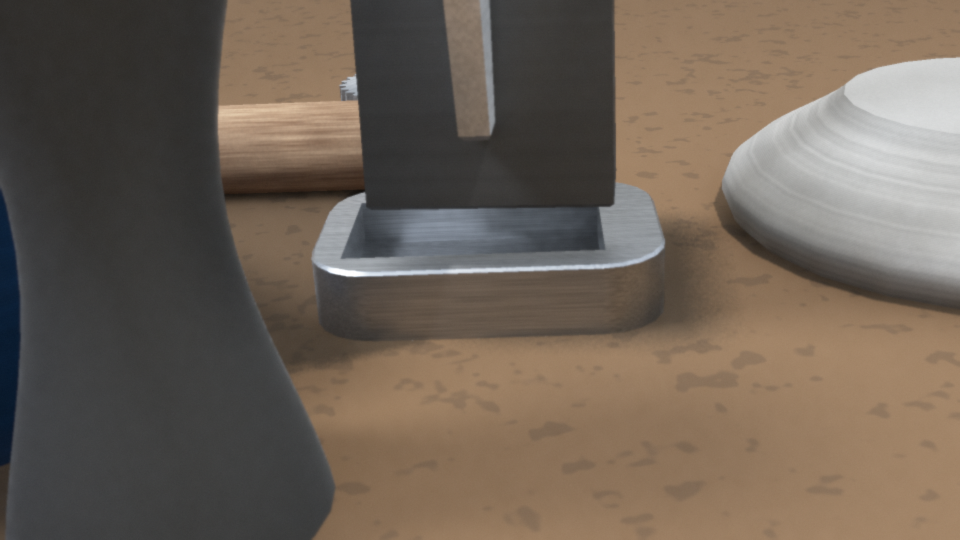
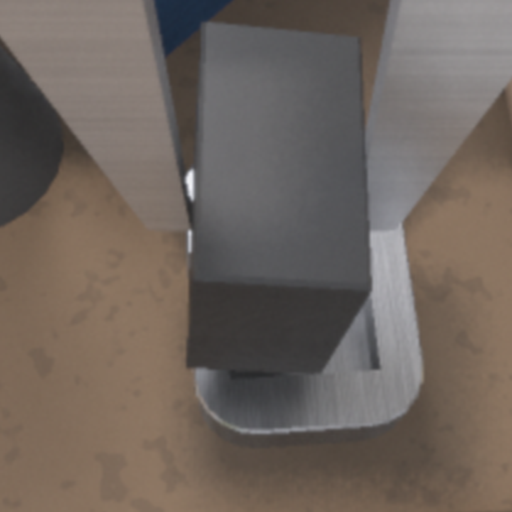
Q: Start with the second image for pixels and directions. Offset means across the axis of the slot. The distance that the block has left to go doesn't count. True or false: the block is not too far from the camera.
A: True
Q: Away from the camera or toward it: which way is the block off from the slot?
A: toward
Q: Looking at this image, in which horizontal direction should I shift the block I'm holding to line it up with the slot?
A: To the right.
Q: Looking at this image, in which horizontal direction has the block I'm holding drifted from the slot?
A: To the left.
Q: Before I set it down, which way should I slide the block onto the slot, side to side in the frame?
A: Right
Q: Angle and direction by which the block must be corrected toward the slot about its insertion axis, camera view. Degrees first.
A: 5° counterclockwise
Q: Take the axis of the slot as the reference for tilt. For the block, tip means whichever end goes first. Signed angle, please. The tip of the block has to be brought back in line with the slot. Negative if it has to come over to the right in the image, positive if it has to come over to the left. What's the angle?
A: -5°
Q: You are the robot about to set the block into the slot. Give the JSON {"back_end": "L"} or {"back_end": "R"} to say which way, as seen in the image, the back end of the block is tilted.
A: {"back_end": "R"}
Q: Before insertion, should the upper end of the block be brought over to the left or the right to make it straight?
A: left
